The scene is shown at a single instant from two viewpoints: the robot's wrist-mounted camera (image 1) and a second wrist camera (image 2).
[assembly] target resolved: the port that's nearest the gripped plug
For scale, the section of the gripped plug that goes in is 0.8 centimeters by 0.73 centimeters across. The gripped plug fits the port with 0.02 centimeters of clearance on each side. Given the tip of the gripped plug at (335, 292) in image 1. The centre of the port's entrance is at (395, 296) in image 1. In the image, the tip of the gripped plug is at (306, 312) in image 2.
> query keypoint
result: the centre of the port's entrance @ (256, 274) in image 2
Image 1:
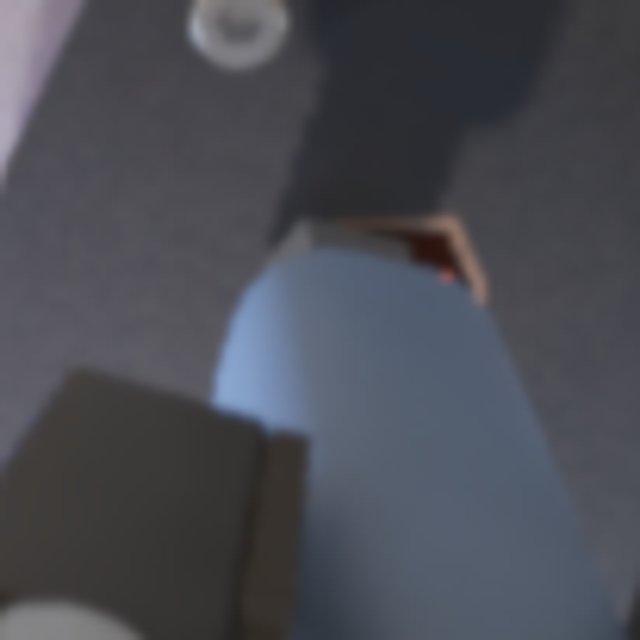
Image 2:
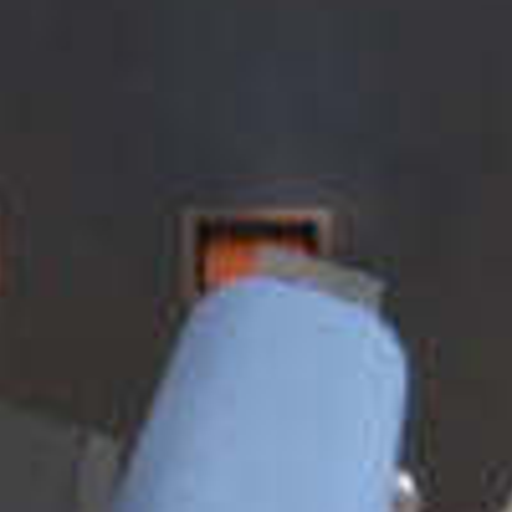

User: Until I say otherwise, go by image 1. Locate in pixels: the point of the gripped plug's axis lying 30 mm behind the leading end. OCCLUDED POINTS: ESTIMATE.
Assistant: (398, 526)
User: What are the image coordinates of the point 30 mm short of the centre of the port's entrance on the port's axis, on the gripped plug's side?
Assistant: (384, 531)
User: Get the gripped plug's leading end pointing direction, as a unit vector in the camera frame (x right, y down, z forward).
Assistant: [-0.10, -0.16, 0.98]
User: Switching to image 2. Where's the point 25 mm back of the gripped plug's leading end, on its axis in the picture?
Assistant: (263, 472)
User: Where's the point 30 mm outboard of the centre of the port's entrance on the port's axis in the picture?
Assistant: (265, 456)
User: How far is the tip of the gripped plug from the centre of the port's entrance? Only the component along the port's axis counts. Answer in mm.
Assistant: 3.4 mm
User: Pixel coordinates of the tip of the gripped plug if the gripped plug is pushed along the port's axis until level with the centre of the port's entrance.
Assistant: (304, 295)
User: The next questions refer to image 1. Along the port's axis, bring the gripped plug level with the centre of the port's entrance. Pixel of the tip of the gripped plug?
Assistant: (337, 270)
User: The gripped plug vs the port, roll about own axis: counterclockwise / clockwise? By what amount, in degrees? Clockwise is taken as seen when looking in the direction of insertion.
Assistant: clockwise, 16°
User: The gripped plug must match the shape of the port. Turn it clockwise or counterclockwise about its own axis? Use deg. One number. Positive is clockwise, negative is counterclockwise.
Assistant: -16
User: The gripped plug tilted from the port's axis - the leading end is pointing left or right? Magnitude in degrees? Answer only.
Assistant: left, 7°
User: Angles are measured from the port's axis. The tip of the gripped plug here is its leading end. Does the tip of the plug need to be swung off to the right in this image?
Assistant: Yes.
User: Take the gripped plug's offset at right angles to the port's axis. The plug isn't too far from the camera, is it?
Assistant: No, it isn't.
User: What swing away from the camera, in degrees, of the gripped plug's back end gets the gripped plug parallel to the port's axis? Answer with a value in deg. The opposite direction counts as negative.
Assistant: 1
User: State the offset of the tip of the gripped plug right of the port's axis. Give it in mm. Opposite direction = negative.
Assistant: -3.2
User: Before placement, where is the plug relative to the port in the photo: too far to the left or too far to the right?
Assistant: It's too far to the left.
